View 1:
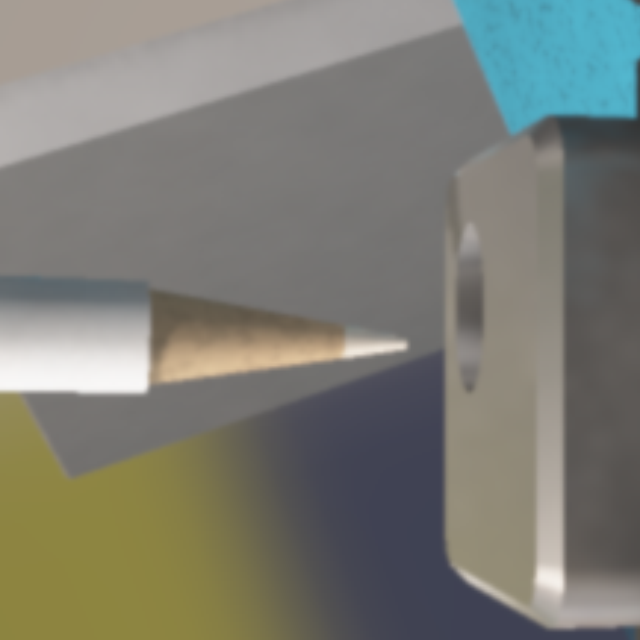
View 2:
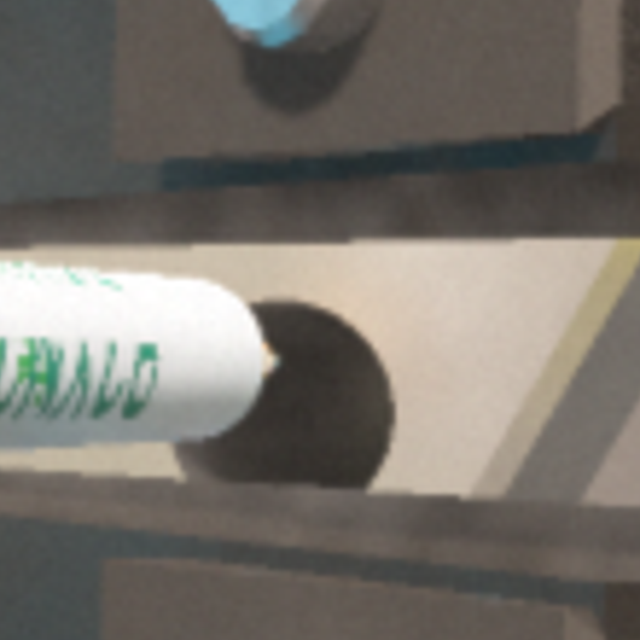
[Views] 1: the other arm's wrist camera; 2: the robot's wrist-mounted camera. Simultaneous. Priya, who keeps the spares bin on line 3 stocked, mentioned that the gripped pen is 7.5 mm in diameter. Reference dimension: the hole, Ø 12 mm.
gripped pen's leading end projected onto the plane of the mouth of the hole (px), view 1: (471, 343)
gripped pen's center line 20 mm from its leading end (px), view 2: (171, 360)
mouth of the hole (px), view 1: (469, 308)
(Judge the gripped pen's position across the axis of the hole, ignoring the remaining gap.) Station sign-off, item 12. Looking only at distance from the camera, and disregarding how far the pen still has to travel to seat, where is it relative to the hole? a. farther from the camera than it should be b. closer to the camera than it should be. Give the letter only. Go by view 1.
b
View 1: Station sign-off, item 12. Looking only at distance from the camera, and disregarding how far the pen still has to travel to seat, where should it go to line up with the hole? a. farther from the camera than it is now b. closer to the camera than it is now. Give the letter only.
a
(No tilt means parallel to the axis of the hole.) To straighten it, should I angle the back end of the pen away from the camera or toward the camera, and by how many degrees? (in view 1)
Away from the camera, 2.0 degrees
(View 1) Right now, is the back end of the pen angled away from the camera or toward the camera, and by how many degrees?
Toward the camera, 2.0 degrees
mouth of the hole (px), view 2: (279, 414)
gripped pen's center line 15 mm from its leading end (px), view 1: (183, 337)
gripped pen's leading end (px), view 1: (405, 342)
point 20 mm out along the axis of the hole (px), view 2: (204, 417)
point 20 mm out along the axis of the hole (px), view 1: (176, 305)
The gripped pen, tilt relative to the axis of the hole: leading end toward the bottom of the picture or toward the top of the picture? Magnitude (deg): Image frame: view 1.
1.3 degrees down
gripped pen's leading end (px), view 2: (268, 361)
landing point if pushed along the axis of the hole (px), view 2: (284, 362)
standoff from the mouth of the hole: 4.6 mm
